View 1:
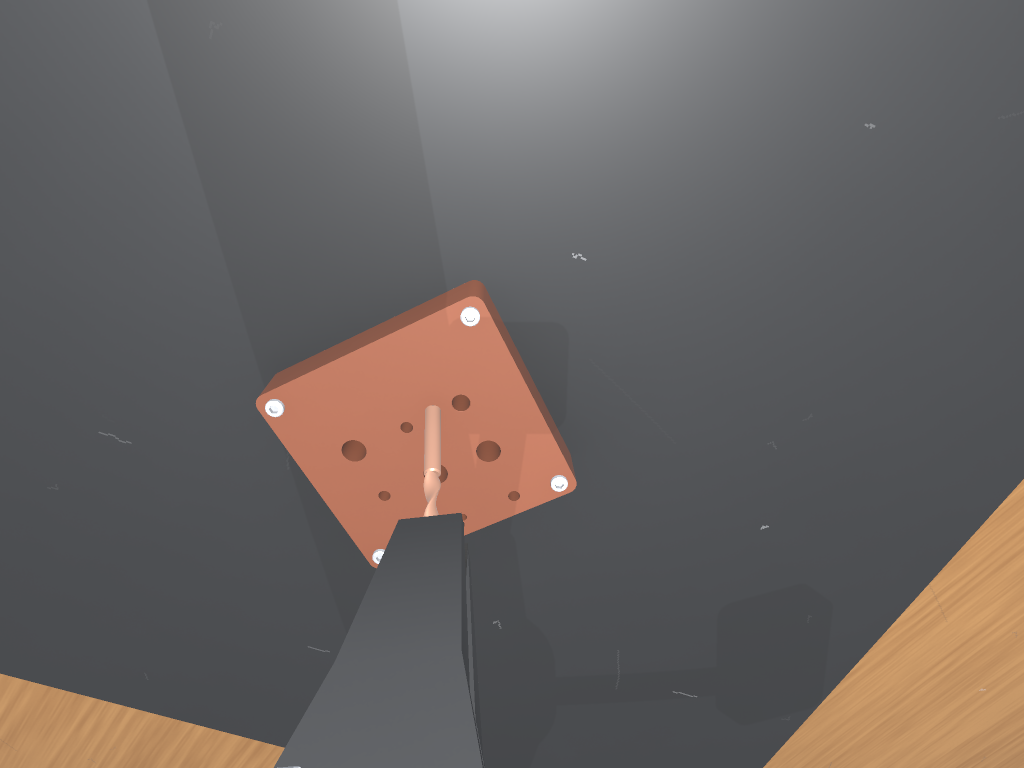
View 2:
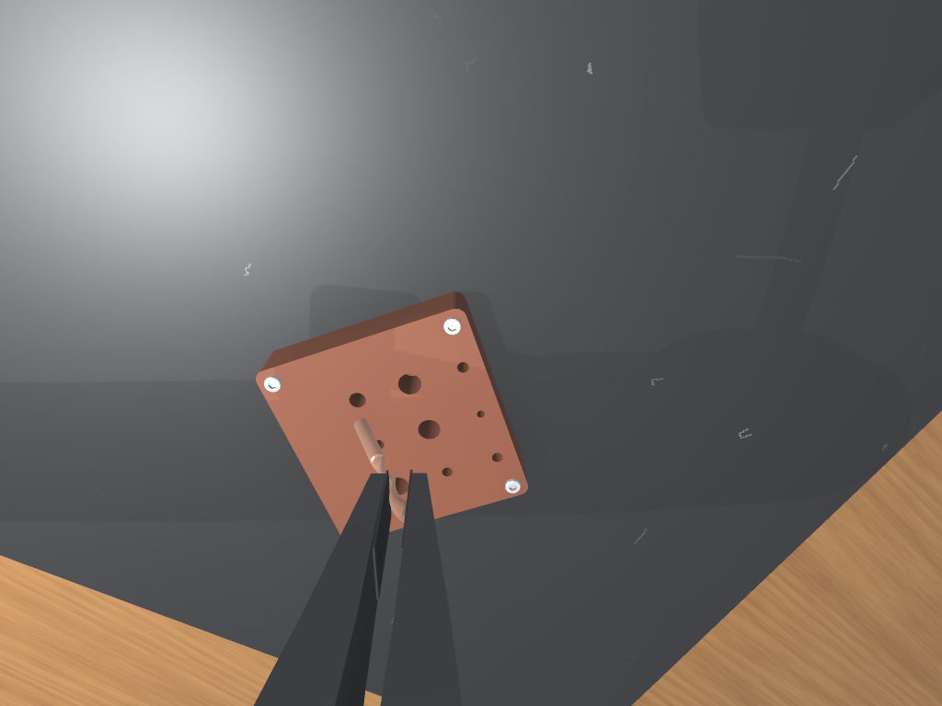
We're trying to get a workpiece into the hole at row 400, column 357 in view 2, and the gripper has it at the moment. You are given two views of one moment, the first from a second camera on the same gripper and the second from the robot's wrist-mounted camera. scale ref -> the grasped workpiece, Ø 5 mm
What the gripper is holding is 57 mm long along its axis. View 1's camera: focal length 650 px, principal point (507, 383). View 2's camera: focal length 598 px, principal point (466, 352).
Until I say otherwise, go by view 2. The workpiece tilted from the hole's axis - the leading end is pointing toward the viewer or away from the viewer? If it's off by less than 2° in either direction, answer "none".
away

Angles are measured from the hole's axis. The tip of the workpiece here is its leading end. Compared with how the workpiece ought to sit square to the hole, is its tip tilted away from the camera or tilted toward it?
Away from the camera

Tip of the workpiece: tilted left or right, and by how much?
Left by 20°

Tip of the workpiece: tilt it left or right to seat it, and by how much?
Right by 20°

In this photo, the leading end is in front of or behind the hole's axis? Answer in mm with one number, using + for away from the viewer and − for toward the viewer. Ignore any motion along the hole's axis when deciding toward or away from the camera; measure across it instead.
8.4

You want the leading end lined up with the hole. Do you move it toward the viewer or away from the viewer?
toward

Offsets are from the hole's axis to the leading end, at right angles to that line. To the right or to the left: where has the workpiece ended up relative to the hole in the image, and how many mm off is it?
To the right, 3.3 mm
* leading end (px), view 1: (432, 409)
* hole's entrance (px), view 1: (461, 403)
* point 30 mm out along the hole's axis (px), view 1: (456, 451)
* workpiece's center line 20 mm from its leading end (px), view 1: (432, 459)
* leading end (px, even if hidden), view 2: (360, 423)
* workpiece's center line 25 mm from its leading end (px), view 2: (378, 460)
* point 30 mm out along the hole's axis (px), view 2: (342, 447)
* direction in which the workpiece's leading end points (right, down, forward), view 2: [-0.38, -0.37, 0.85]
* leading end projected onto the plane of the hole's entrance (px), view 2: (360, 422)
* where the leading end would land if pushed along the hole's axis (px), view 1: (433, 408)

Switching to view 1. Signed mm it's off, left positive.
8.5 mm

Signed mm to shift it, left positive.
-8.5 mm
